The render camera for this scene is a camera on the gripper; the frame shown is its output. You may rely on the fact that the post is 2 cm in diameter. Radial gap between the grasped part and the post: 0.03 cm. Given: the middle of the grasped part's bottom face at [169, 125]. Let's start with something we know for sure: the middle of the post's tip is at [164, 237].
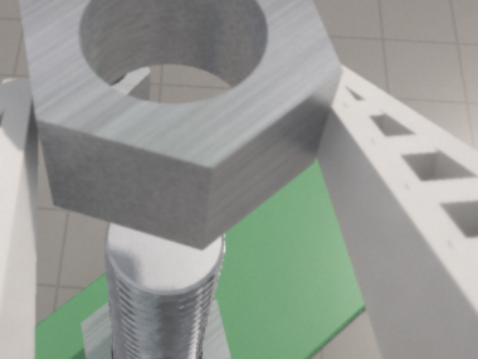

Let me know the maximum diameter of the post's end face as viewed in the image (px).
113 px
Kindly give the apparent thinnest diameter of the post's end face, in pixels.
101 px
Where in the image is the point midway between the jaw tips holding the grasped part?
[165, 81]
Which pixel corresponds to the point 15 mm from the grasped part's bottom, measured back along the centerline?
[172, 42]
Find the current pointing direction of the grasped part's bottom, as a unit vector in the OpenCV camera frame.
[0.04, 0.54, 0.84]
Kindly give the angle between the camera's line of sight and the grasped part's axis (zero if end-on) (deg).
37°
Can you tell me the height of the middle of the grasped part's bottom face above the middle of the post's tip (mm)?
30 mm
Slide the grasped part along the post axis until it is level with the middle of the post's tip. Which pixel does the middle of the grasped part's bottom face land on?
[162, 231]
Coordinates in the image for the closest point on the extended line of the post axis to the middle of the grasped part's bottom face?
[172, 132]
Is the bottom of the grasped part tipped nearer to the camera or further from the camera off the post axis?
Nearer
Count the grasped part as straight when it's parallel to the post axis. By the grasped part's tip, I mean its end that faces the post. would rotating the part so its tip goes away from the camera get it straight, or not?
yes
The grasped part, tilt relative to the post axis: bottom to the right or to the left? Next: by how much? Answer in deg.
Right, 1°
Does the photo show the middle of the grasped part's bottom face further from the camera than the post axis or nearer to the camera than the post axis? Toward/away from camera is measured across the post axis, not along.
Further
